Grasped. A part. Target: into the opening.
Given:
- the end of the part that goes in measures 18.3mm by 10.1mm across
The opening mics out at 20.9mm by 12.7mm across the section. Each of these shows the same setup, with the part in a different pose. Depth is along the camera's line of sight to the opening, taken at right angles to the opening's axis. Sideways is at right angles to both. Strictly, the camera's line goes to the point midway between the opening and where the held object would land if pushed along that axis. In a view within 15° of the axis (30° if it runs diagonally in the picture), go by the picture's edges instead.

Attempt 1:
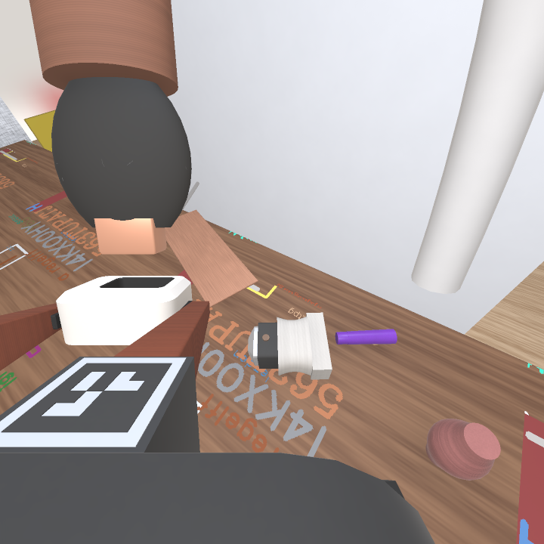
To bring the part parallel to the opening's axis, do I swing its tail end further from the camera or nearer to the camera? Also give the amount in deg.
0°

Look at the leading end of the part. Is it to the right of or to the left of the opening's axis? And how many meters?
0.000 m

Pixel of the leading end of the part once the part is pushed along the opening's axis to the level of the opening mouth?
(139, 282)

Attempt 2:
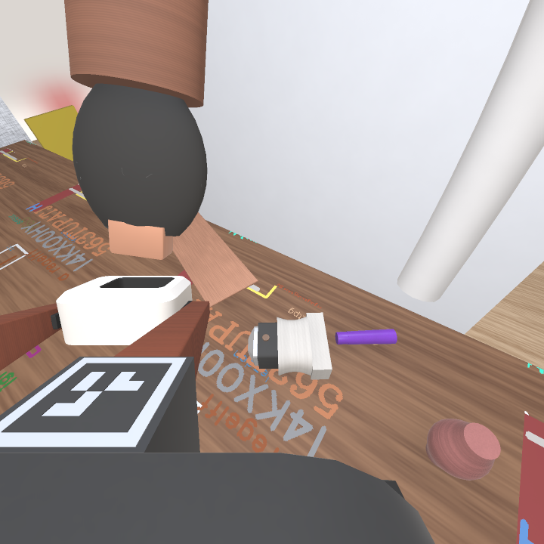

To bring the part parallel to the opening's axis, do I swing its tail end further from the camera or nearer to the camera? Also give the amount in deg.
further, 9°

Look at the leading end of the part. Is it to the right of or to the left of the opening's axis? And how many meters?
right, 0.002 m

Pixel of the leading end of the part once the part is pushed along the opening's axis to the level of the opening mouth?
(146, 278)

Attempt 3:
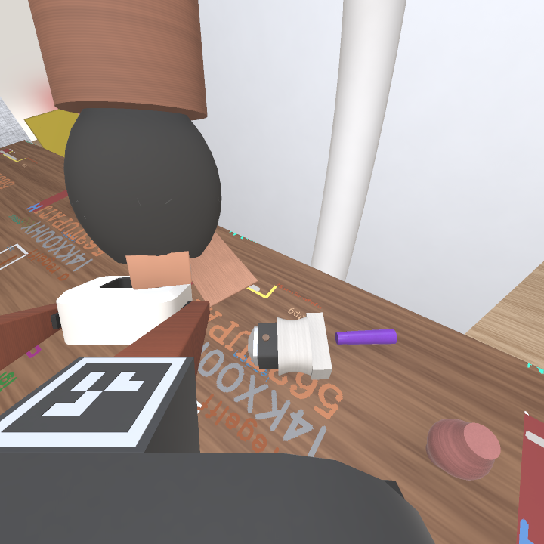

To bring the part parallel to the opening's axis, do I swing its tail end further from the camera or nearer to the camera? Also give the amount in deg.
further, 7°

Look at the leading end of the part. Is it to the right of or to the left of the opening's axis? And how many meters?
right, 0.008 m

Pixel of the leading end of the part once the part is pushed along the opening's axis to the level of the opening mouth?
(164, 284)

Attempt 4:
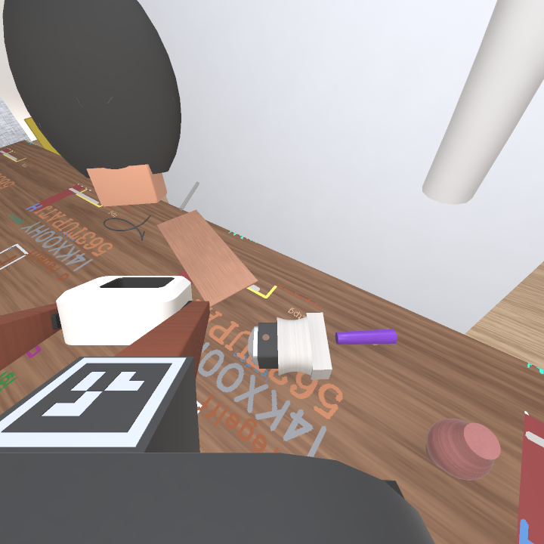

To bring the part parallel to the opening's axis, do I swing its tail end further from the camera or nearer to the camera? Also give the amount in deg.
further, 15°

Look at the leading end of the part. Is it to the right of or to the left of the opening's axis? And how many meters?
right, 0.002 m

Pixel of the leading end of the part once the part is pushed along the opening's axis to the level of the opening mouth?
(146, 280)

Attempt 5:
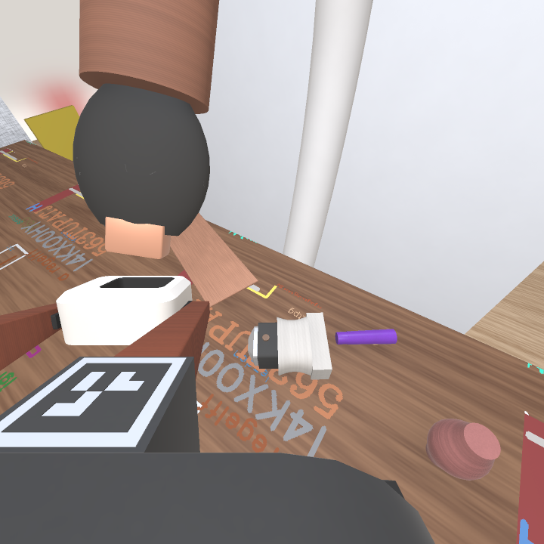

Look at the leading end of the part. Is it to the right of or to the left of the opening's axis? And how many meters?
right, 0.001 m

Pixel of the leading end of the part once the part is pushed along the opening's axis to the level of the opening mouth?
(142, 280)

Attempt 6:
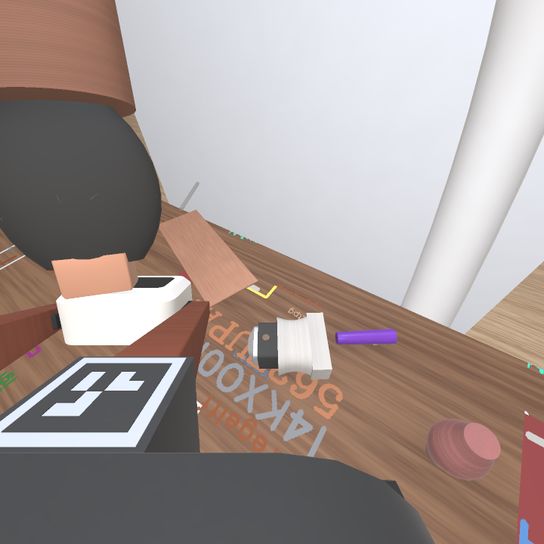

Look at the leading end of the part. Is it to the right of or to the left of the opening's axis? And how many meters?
left, 0.010 m

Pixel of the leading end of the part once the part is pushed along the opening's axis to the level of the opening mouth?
(104, 292)

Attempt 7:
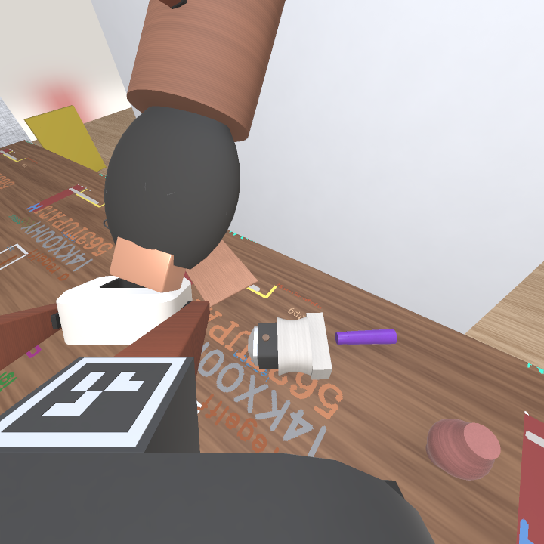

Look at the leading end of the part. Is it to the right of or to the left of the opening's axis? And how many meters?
right, 0.002 m

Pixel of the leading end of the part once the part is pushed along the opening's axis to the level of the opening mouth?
(147, 292)

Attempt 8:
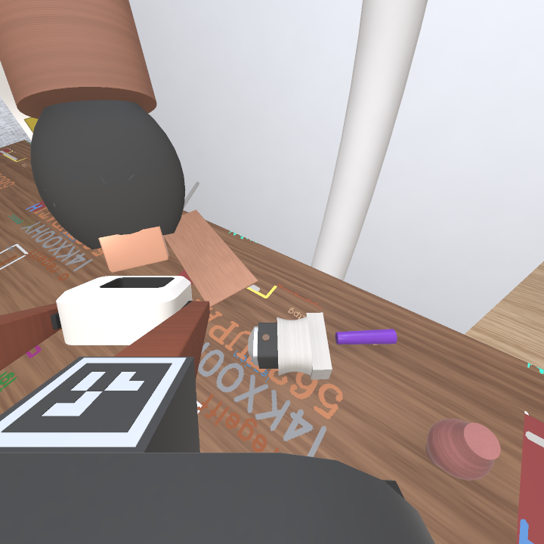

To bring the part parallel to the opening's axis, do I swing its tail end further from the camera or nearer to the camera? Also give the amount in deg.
nearer, 7°

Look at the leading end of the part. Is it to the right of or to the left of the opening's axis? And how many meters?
right, 0.002 m

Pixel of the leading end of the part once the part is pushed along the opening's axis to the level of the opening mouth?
(144, 282)
